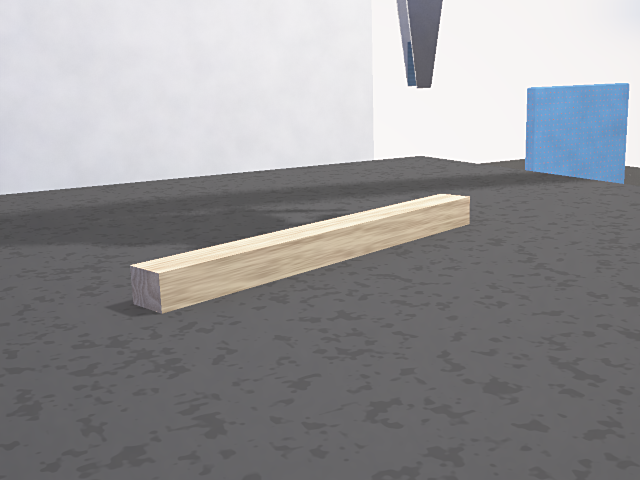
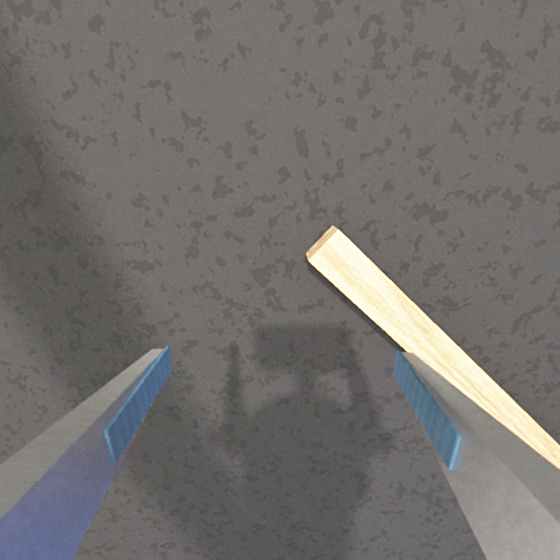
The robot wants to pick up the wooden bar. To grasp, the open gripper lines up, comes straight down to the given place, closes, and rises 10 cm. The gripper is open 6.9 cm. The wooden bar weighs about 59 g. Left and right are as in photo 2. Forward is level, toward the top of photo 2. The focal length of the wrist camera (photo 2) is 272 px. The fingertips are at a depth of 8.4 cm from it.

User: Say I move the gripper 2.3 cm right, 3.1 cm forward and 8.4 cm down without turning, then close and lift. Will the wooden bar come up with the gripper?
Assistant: No.
